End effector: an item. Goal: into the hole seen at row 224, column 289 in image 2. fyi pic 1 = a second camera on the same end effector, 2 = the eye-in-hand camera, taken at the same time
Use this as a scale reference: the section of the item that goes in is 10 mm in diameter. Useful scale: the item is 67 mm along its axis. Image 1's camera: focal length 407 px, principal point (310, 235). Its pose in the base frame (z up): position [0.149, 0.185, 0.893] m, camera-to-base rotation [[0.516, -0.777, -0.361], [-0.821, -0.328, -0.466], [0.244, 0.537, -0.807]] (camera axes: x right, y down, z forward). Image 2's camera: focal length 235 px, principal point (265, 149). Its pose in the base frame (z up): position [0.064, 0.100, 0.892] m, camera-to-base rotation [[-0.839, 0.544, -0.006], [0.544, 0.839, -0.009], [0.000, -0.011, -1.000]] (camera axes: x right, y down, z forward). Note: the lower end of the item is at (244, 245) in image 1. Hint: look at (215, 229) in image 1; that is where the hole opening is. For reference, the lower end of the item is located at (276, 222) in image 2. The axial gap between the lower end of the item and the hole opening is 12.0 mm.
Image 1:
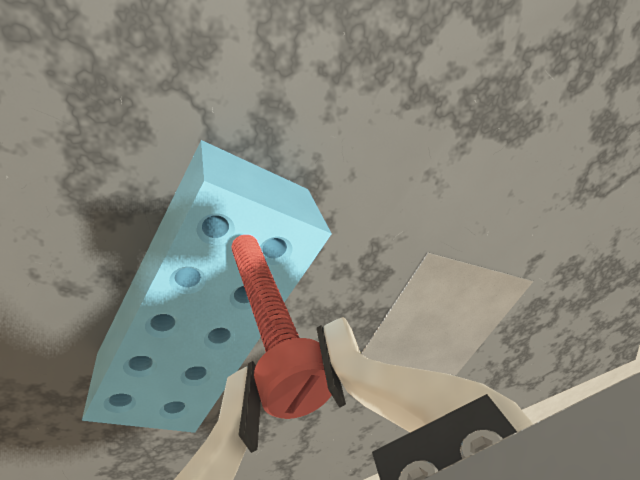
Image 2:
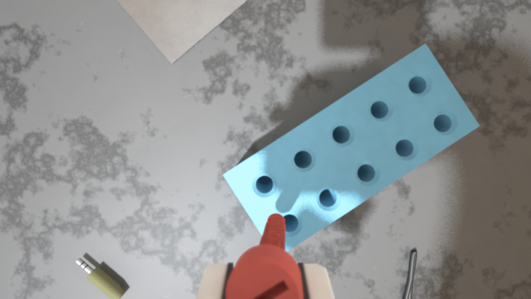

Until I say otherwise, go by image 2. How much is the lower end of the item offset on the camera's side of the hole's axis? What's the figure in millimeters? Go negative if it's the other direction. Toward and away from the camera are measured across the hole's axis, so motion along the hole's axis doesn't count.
7

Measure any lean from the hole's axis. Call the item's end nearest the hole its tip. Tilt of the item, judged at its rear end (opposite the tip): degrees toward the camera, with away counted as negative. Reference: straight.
3°

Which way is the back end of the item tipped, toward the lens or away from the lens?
Toward the lens

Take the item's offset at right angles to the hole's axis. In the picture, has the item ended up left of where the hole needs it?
Yes

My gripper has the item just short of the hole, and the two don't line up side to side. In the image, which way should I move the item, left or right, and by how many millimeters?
Right, 7 mm

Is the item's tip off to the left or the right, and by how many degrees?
The right, 5°
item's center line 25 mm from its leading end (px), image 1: (260, 286)
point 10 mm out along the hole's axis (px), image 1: (217, 244)
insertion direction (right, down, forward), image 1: [-0.24, -0.54, 0.81]
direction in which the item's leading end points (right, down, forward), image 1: [-0.33, -0.51, 0.79]
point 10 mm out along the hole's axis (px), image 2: (291, 229)
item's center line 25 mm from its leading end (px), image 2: (273, 238)
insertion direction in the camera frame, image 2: [0.00, 0.01, 1.00]
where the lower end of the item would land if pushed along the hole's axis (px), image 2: (275, 215)
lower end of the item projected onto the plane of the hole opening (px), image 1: (241, 227)

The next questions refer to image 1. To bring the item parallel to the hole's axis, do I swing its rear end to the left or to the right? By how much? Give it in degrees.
5° left

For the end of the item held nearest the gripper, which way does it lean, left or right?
right
